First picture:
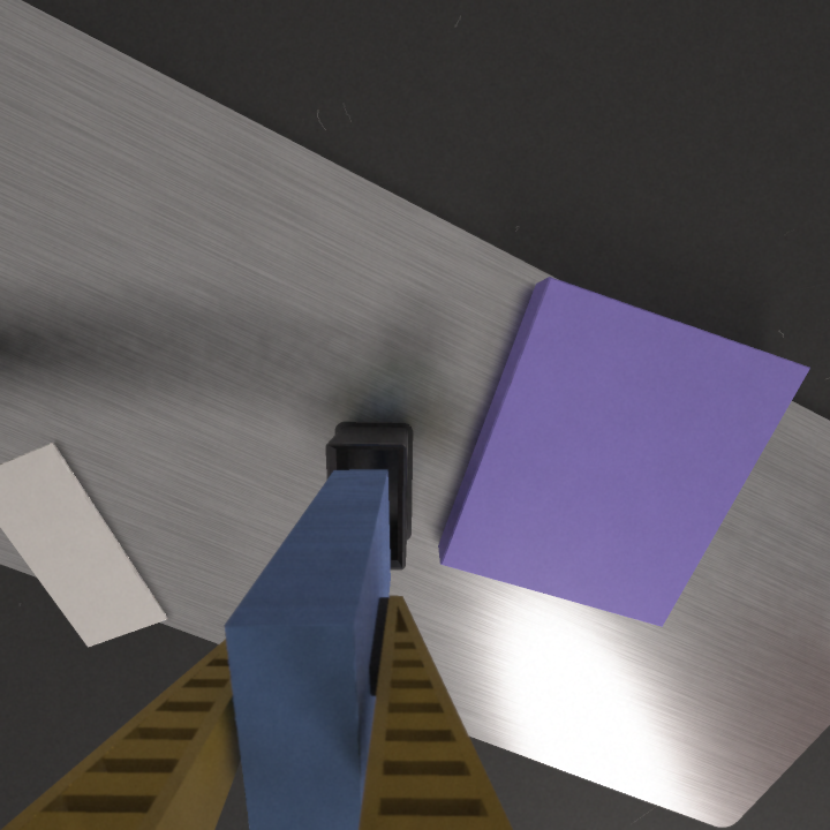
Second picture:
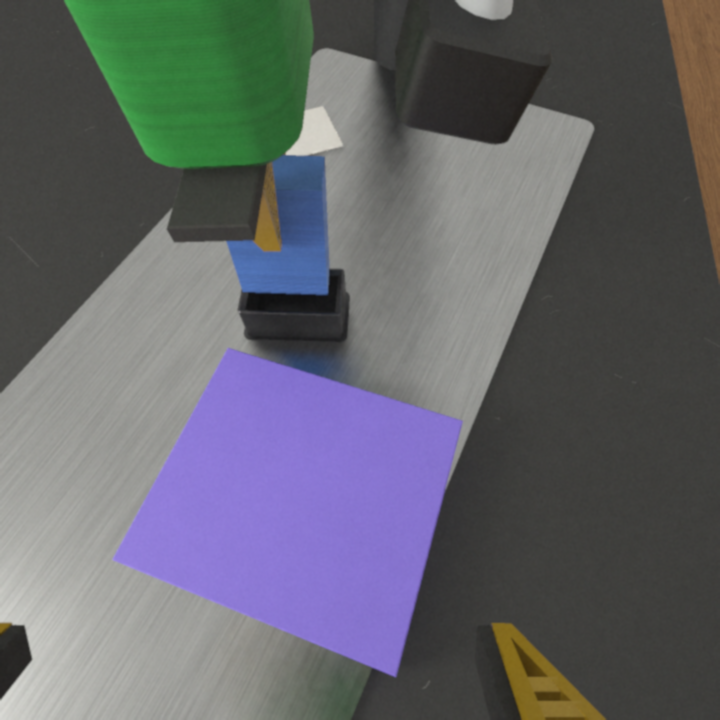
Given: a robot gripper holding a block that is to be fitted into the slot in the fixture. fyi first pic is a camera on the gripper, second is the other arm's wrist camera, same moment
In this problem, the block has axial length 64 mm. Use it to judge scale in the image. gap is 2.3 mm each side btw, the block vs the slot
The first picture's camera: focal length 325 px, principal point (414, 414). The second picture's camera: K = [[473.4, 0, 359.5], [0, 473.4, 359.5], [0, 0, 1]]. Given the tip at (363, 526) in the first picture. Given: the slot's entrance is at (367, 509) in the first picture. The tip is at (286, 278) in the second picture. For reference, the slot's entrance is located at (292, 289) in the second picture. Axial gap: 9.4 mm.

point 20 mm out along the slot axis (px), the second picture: (285, 264)
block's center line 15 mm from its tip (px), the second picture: (283, 258)
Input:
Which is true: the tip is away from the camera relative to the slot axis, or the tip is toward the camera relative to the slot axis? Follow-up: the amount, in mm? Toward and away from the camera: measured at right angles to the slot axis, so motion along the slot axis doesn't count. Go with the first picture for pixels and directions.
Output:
1.1 mm away
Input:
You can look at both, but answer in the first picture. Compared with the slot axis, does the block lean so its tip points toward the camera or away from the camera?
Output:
away
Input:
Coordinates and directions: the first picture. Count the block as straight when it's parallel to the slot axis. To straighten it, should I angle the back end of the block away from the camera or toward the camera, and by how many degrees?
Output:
Away from the camera, 3 degrees
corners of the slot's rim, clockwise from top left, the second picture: (251, 270), (338, 273), (335, 309), (244, 307)
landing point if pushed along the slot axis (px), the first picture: (367, 512)
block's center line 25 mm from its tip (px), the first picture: (349, 573)
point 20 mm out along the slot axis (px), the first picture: (357, 541)
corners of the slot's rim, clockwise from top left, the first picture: (334, 451), (397, 452), (397, 563), (338, 562)
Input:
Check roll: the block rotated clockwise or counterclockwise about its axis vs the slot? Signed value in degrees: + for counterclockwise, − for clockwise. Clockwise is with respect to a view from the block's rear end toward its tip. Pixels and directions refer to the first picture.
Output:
1
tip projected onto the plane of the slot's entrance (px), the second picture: (289, 289)
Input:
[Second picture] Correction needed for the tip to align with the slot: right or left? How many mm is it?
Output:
1.1 mm right
